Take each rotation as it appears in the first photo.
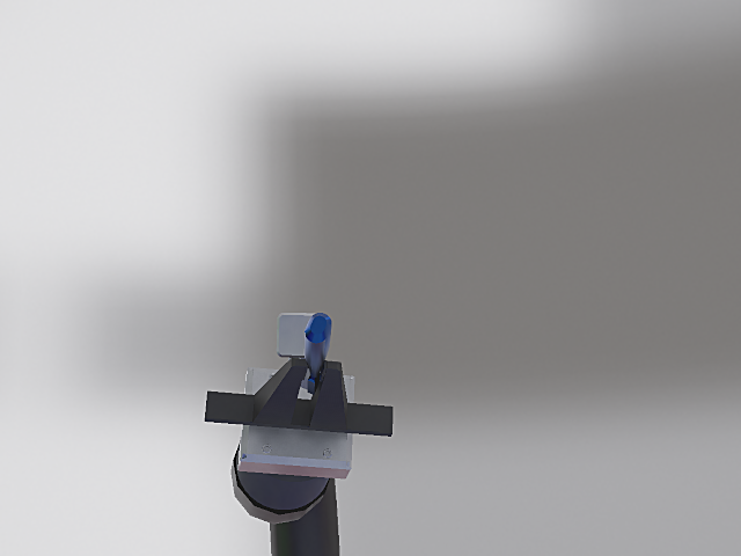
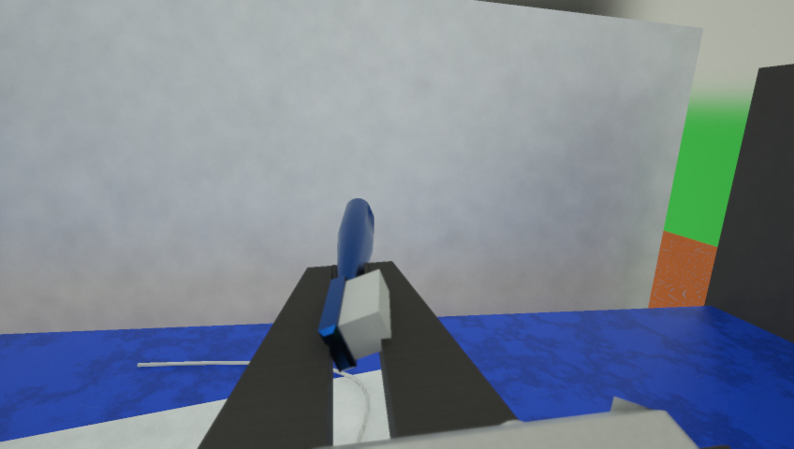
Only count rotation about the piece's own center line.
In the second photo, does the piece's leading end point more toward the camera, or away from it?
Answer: Away
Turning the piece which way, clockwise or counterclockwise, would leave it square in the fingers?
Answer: Counterclockwise
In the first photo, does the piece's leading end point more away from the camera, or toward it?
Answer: Toward
